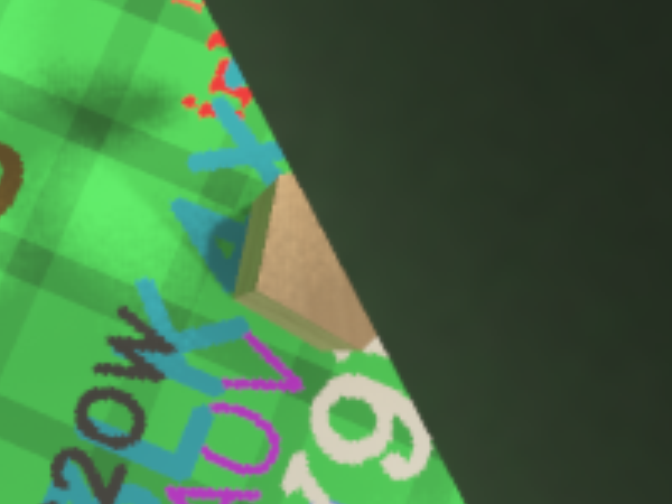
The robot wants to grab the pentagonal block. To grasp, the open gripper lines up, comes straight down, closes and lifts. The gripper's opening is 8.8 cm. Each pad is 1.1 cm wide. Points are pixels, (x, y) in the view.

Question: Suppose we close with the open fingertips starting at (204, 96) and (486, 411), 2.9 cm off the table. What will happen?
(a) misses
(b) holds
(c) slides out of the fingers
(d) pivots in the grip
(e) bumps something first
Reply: b
